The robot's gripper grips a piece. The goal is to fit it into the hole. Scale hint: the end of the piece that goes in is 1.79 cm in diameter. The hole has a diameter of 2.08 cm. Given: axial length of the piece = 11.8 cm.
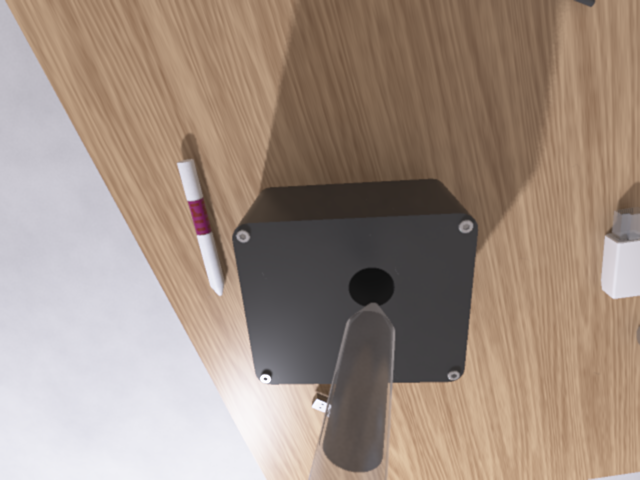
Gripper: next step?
Swing the piece's rear end 9 degrees right, pivoting on its tip. Shift the piece 3.6 mm farther from the camera. Then slide it straight in.

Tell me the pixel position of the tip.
(373, 307)

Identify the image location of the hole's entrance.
(371, 287)

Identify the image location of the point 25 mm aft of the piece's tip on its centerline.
(367, 347)

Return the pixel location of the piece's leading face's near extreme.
(372, 302)

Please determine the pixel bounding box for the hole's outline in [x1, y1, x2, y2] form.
[348, 267, 394, 307]

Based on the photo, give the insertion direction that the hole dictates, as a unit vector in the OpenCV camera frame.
[0.05, -0.40, 0.92]

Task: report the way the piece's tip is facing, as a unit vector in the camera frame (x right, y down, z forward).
[0.20, -0.39, 0.90]

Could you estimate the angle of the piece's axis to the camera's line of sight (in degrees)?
33

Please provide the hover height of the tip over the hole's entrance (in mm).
21.6

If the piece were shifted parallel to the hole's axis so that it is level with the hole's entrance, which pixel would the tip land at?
(370, 280)
